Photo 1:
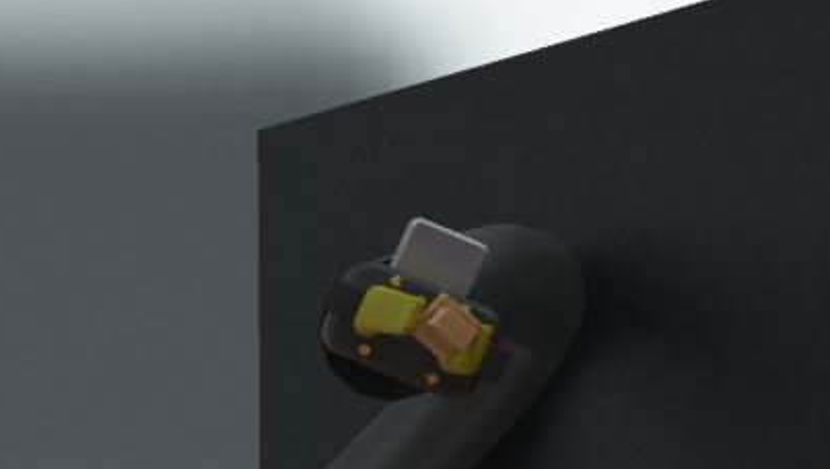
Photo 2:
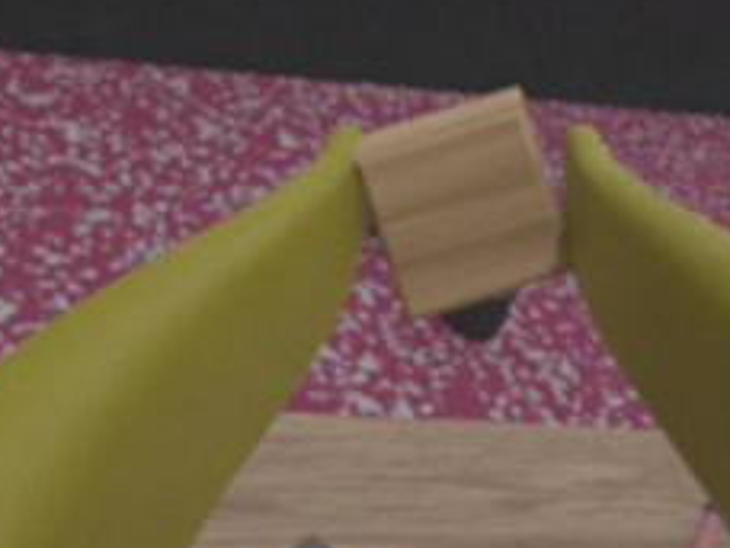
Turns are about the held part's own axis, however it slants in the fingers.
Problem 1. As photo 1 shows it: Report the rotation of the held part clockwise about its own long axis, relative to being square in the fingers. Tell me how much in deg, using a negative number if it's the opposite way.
+18
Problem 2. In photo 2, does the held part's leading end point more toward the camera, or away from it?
away
